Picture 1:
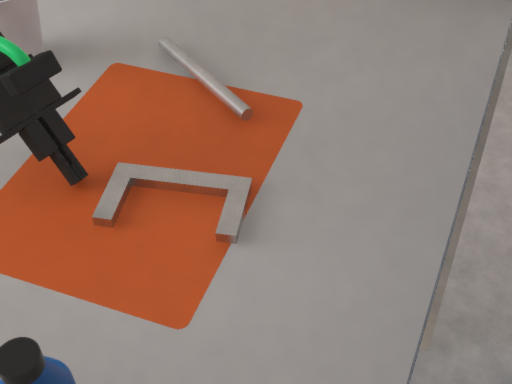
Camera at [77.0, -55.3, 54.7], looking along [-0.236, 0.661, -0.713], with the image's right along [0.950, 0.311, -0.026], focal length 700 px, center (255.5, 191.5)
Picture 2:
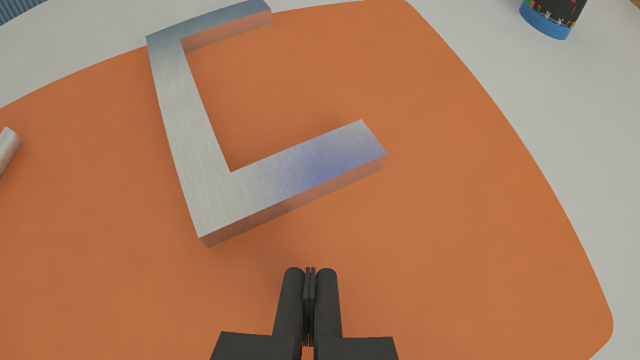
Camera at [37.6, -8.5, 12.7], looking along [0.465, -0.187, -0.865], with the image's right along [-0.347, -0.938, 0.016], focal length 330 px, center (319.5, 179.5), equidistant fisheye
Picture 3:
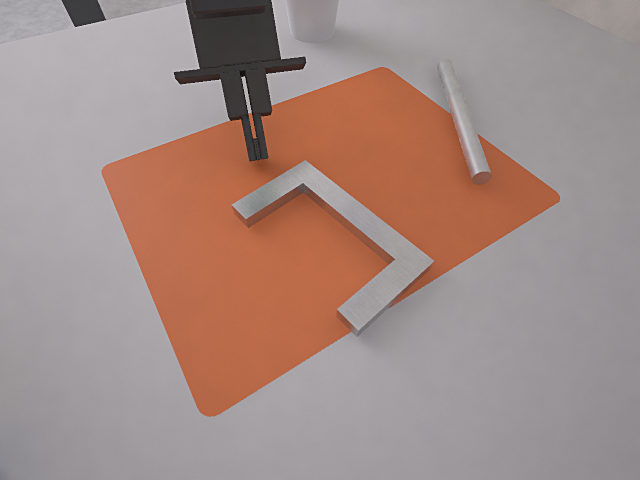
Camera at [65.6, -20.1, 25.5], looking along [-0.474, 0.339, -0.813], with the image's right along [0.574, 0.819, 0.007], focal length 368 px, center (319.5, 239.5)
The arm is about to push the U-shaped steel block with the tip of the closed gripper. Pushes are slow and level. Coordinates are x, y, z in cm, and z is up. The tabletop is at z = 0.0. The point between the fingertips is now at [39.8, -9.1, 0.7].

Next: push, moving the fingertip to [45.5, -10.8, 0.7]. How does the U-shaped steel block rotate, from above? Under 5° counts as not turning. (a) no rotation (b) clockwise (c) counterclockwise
c

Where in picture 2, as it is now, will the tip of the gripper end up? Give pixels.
[304, 155]

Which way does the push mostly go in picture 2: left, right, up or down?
up

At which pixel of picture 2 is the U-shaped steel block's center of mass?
[215, 93]

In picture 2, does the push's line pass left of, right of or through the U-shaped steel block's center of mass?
Right of it

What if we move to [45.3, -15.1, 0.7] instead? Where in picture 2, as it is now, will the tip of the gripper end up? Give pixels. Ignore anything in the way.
[391, 132]

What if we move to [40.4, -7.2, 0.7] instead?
[255, 293]
